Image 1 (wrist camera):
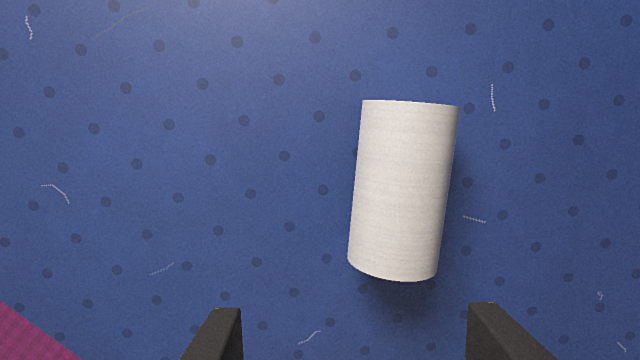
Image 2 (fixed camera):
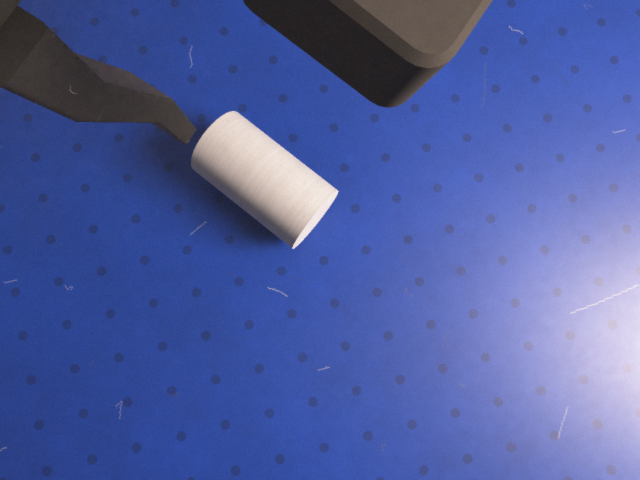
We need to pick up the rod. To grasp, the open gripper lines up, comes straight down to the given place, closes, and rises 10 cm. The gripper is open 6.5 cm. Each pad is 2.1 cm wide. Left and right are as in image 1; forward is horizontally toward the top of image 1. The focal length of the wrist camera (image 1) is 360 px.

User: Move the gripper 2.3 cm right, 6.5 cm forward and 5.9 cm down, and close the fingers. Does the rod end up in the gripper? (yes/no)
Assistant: yes

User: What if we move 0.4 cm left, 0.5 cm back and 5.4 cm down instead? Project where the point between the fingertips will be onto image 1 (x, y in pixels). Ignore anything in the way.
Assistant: [332, 274]

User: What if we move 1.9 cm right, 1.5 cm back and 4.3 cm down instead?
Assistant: [388, 309]
